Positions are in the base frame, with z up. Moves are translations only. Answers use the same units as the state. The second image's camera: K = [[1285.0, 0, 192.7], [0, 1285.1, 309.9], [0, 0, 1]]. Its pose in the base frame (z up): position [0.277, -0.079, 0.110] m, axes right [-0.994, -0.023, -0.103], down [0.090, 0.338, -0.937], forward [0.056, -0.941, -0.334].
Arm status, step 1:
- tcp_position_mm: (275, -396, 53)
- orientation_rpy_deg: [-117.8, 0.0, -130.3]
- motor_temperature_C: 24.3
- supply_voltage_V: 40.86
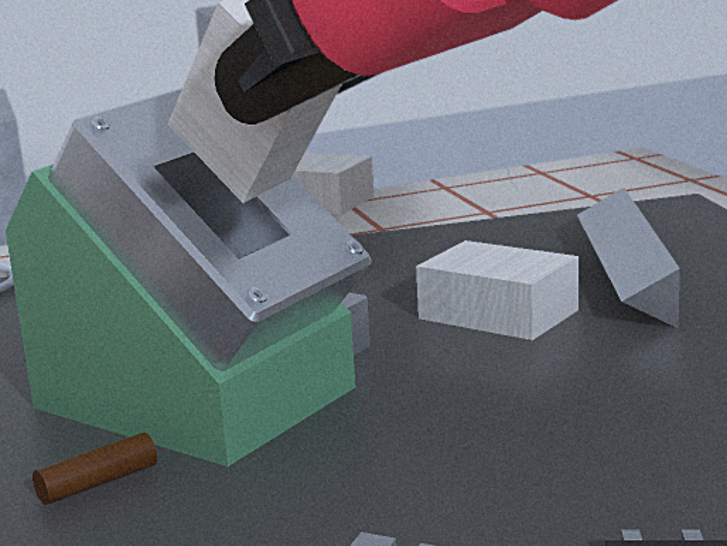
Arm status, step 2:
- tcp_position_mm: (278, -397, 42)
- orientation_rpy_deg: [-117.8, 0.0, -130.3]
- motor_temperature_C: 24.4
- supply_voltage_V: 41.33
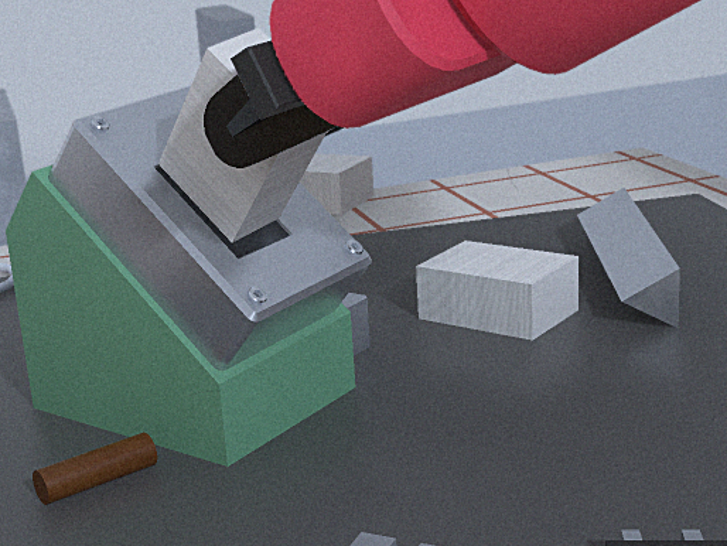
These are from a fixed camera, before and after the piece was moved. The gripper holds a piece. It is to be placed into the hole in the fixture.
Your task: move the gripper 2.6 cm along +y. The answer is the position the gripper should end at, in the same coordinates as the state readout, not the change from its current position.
(278, -371, 42)
